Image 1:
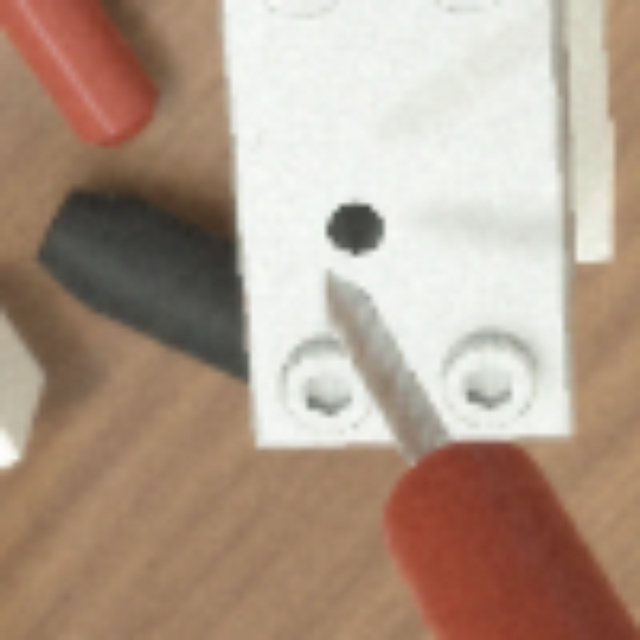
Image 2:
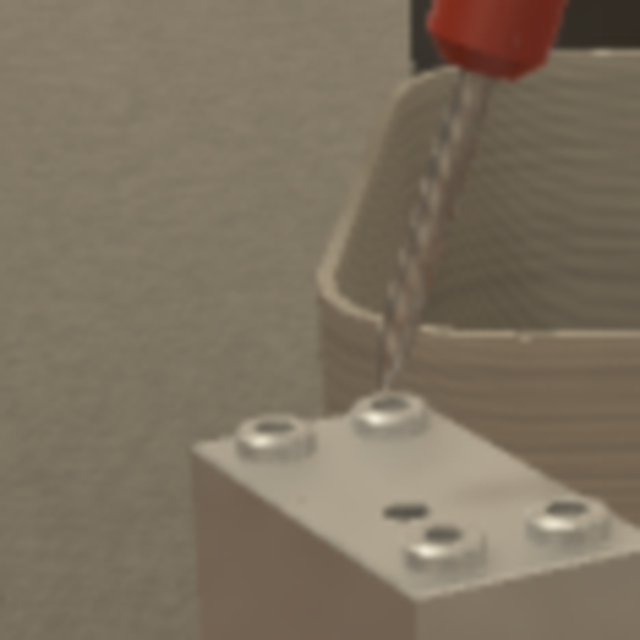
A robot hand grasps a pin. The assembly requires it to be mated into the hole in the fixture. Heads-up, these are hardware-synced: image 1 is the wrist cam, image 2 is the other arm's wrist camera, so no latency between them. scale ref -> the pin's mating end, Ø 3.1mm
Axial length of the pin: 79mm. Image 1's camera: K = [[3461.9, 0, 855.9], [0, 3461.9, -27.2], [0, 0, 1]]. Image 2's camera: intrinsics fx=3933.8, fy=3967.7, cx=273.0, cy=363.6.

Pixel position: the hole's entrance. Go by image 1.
(356, 228)
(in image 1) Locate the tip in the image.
(327, 271)
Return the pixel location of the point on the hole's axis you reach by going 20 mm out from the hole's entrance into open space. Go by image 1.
(335, 374)
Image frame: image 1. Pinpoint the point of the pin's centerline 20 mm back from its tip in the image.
(419, 431)
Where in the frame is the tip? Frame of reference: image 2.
(379, 393)
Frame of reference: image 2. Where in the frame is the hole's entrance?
(406, 511)
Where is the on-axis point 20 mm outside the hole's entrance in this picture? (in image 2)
(396, 270)
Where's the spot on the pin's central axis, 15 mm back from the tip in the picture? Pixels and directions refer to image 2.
(434, 214)
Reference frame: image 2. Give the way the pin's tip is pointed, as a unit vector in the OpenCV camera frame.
[-0.28, 0.94, 0.21]
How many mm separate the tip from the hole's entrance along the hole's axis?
9.6 mm
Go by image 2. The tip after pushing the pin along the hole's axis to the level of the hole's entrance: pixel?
(383, 508)
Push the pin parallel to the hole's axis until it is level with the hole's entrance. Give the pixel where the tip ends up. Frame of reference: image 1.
(337, 205)
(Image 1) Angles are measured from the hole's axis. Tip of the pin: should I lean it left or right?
Right.
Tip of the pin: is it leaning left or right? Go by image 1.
Left.
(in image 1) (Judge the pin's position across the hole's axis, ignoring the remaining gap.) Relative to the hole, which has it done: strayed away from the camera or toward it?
toward
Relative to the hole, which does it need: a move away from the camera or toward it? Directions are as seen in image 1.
away
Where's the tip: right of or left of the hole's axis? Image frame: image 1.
Left
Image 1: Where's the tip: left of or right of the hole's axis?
Left
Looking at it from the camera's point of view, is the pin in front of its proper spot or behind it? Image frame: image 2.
behind
